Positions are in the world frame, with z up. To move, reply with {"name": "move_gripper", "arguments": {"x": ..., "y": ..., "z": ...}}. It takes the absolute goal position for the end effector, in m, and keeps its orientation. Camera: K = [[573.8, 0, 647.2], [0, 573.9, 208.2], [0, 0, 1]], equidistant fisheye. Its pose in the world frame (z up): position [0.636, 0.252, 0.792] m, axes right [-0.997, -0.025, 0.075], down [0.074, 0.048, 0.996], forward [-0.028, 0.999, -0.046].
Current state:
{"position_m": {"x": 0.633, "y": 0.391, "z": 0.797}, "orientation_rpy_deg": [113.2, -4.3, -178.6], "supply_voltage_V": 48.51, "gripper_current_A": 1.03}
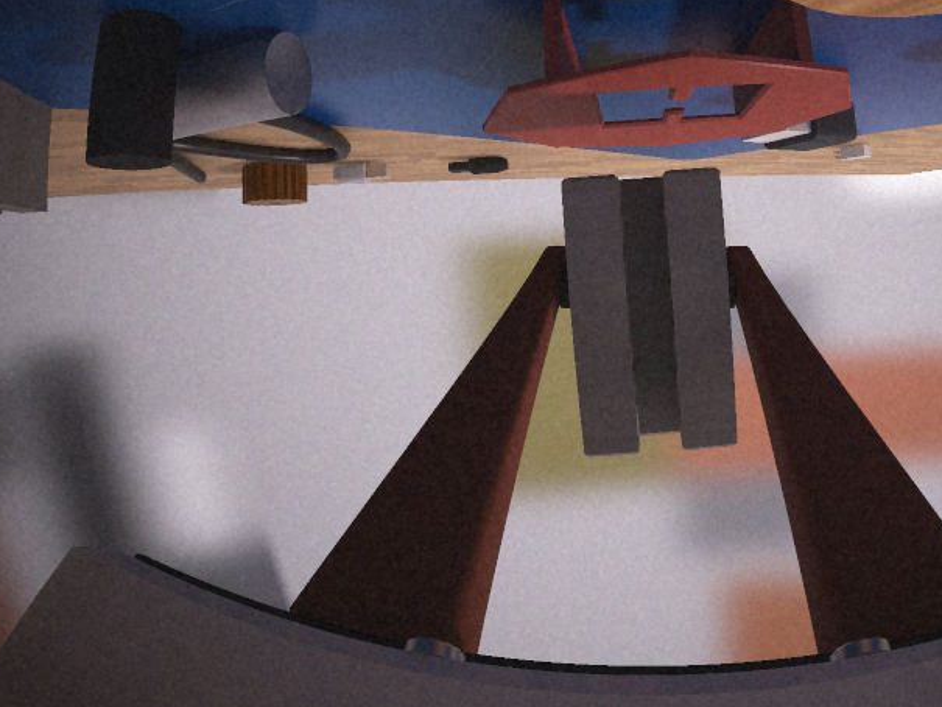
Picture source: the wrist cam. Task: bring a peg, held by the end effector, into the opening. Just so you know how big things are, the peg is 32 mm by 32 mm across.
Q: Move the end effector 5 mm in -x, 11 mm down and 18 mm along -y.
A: {"name": "move_gripper", "arguments": {"x": 0.628, "y": 0.373, "z": 0.786}}
